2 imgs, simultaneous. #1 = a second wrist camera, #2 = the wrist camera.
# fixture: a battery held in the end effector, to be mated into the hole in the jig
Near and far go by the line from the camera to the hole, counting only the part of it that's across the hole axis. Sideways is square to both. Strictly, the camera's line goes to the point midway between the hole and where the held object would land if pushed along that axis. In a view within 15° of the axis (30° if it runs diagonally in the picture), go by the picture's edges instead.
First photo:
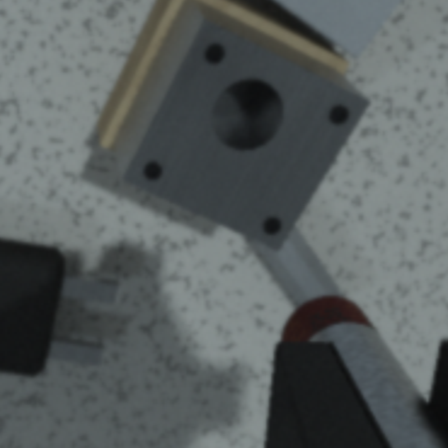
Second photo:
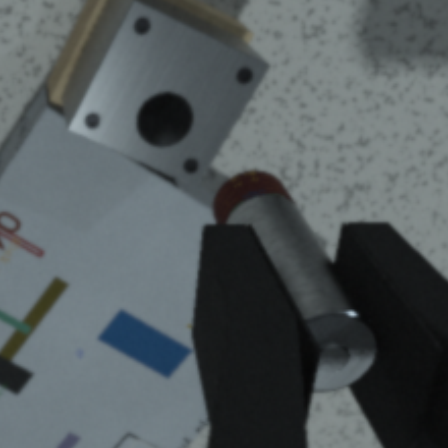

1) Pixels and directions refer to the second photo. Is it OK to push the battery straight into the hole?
Not yet. Shift the battery 0.75 cm left and 0.93 cm farther from the camera. Then guide it straight in.
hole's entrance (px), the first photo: (247, 115)
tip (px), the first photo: (324, 334)
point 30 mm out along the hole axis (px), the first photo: (271, 154)
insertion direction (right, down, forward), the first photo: [0.01, -0.52, 0.86]
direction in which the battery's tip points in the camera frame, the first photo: [0.00, -0.48, 0.88]
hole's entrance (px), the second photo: (164, 120)
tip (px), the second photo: (249, 203)
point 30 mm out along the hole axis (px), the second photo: (182, 155)
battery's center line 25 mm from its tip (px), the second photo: (283, 268)
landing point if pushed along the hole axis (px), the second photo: (172, 79)
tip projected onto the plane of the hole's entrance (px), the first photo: (236, 165)
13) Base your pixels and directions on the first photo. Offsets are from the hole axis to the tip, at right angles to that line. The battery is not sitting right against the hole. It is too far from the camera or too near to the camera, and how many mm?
Too far from the camera, by 9.2 mm.
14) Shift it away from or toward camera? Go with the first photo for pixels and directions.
Toward
